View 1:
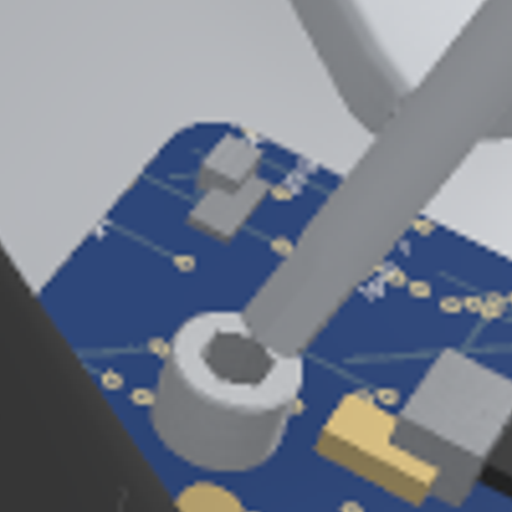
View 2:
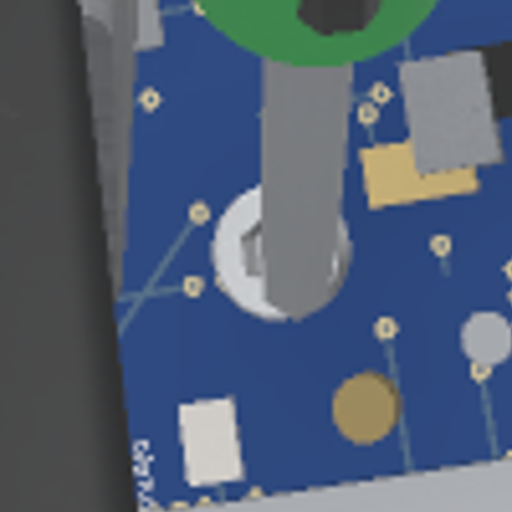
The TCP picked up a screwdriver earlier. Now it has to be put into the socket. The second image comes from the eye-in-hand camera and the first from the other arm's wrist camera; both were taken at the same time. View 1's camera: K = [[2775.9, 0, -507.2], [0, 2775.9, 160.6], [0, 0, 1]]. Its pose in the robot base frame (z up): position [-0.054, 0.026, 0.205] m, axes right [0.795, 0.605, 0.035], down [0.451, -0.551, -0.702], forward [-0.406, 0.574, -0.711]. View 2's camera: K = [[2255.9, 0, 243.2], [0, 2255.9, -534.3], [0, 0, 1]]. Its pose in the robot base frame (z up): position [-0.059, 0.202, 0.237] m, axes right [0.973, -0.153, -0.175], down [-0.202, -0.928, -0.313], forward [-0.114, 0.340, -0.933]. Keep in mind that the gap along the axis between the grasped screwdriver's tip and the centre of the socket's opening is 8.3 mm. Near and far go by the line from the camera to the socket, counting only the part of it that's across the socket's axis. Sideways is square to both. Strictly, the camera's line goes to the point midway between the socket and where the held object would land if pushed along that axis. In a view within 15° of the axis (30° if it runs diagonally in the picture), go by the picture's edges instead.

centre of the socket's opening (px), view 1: [236, 358]
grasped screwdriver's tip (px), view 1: [270, 334]
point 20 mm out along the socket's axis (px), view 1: [288, 209]
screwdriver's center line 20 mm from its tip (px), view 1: [400, 173]
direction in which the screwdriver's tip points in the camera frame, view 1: [-0.40, 0.73, 0.56]
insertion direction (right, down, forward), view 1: [-0.04, 0.70, 0.71]
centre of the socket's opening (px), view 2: [274, 252]
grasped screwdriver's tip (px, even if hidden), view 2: [296, 285]
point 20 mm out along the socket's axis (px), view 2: [237, 254]
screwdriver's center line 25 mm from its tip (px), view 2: [302, 180]
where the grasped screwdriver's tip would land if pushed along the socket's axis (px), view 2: [310, 282]
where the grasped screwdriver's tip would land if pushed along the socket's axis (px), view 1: [249, 394]

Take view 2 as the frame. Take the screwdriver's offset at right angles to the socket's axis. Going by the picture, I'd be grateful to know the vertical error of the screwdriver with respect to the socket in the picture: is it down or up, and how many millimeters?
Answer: Down, 2.8 mm

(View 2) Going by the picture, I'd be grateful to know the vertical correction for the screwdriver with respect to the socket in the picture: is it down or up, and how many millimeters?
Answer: Up, 2.8 mm

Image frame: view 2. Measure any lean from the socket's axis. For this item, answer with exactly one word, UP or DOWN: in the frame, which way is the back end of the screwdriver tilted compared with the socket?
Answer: UP

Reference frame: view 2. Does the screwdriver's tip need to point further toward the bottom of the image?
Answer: No

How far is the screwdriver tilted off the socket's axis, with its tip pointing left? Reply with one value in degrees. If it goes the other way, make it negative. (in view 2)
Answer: 9

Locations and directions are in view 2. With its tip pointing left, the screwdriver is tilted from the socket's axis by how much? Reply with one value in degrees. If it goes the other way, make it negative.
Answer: 9

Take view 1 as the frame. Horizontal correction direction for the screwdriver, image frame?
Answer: left

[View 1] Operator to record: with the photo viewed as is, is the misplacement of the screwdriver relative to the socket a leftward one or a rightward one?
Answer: Rightward
